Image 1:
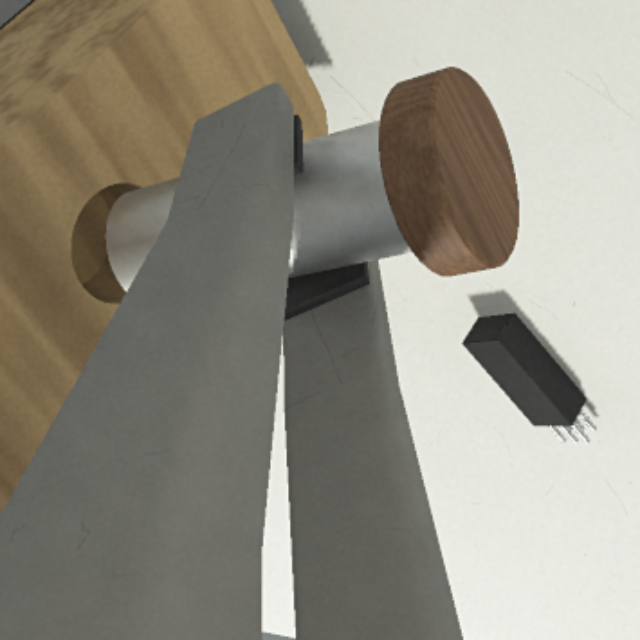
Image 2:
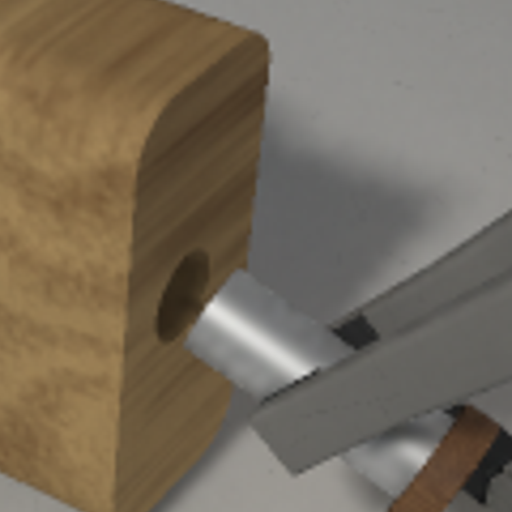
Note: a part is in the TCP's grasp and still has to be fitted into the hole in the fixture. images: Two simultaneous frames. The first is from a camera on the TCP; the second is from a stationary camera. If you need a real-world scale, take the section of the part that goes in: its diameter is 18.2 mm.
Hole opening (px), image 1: (122, 243)
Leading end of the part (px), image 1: (146, 247)
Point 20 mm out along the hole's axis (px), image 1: (204, 257)
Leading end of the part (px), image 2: (211, 307)
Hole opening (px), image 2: (183, 295)
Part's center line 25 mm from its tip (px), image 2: (320, 385)
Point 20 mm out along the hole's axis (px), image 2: (275, 334)
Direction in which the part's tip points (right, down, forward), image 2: [-0.80, -0.58, 0.15]
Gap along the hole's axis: 6.3 mm
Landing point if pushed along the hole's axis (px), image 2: (183, 295)
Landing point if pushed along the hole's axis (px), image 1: (122, 243)
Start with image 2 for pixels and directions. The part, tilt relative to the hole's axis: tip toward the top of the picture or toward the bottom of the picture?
Up
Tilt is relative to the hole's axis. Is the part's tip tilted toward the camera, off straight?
Yes.
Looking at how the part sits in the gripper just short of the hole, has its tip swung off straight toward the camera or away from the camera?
Its tip has swung 16° toward the camera.
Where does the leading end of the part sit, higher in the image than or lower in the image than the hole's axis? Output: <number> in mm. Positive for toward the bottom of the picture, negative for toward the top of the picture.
0.0
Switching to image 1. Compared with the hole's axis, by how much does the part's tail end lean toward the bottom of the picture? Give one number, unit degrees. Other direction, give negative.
-18
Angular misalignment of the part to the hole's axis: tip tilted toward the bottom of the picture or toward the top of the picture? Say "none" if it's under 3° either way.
Down
